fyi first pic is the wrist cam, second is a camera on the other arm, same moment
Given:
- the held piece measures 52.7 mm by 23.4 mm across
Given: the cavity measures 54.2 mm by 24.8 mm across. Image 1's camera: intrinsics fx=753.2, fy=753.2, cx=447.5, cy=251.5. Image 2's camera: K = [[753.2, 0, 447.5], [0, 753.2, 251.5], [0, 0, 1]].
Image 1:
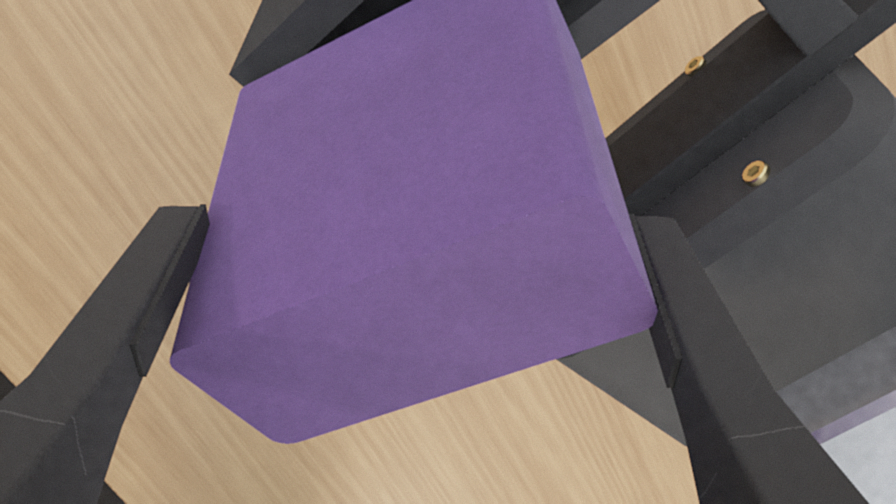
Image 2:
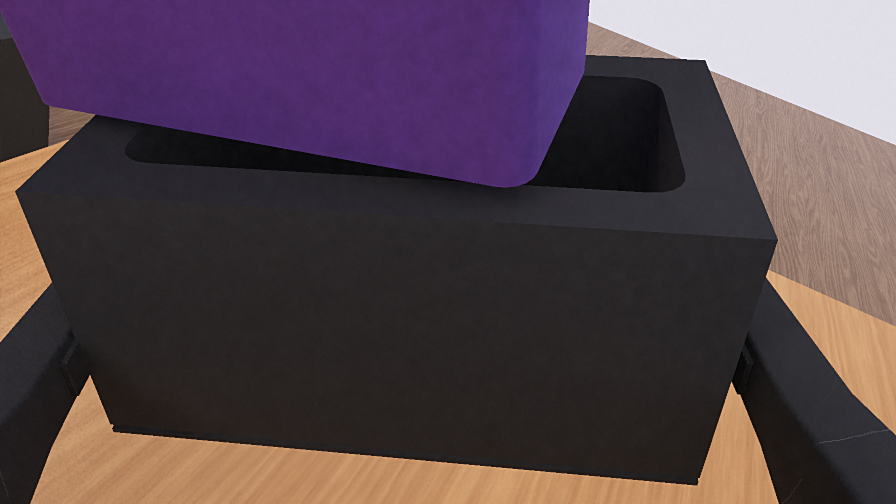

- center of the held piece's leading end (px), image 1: (407, 79)
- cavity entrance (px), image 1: (451, 27)
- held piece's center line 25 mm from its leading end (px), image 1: (408, 180)
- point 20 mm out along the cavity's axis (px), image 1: (453, 87)
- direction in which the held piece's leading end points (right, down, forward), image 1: [-0.04, -0.72, 0.69]
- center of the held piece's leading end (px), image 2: (311, 80)
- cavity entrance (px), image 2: (411, 115)
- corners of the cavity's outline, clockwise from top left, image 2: (206, 57), (659, 78), (691, 195), (111, 160)
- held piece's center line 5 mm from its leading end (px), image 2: (302, 35)
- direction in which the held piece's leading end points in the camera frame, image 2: [0.05, 0.74, 0.67]
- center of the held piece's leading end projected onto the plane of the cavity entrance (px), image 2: (315, 114)
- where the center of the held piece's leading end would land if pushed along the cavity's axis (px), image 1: (408, 69)

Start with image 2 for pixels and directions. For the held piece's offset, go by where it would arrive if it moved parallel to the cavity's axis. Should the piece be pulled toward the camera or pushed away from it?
pulled

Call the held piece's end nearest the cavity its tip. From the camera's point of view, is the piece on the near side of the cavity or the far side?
The far side.

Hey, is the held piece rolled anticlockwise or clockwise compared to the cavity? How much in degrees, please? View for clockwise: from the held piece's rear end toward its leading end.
14.2° clockwise

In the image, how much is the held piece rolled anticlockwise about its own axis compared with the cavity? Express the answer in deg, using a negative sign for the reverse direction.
-14.2

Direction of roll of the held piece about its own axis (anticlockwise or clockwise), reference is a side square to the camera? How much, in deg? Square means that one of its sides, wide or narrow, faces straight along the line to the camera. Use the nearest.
33.4° clockwise

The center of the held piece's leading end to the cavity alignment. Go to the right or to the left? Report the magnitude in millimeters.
10.1 mm right

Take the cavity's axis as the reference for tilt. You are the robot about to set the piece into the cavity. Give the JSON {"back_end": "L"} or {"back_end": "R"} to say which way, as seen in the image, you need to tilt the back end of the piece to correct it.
{"back_end": "R"}

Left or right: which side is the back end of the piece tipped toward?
Left

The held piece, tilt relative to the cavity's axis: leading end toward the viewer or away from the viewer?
away

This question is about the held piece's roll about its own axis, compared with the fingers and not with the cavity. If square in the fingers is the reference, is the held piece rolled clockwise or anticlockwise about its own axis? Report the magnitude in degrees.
28.3° anticlockwise

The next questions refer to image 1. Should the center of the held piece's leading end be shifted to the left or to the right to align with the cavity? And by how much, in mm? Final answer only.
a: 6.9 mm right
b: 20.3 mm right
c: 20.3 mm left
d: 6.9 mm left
a

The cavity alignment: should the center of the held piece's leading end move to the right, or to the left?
right

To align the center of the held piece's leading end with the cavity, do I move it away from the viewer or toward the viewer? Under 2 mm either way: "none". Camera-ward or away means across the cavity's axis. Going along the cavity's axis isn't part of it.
toward

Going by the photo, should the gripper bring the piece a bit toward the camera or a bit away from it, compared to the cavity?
A bit toward the camera, 7.5 mm.
